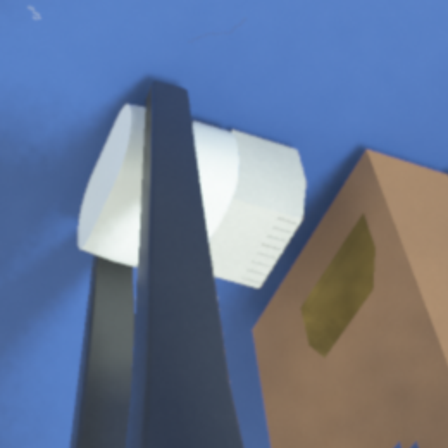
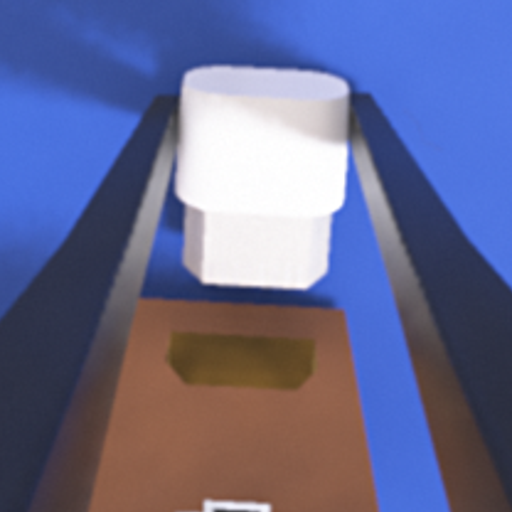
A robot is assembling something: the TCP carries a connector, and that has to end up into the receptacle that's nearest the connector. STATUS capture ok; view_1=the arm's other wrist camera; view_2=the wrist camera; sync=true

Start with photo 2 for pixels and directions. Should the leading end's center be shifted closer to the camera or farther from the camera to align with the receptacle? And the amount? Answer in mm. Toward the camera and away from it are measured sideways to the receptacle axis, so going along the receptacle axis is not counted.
10.7 mm closer
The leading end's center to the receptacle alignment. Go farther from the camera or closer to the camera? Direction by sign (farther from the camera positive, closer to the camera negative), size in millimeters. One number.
-10.7
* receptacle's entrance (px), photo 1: (339, 292)
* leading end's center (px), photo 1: (274, 226)
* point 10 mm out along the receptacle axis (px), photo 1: (284, 277)
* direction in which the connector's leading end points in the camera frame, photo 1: [0.93, 0.29, 0.22]
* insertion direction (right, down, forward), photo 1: [0.93, 0.29, 0.21]
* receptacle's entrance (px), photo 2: (241, 360)
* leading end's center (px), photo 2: (254, 265)
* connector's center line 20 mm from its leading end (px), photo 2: (261, 149)
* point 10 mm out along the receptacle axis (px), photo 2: (245, 301)
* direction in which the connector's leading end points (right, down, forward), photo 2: [-0.05, 0.97, 0.24]
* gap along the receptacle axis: 10.7 mm
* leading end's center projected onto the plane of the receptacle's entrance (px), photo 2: (251, 324)
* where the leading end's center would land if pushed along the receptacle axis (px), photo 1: (330, 242)
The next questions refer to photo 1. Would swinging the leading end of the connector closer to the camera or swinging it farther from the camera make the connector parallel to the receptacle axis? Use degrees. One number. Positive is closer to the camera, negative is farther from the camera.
0
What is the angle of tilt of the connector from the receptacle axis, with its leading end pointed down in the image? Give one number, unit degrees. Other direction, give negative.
0
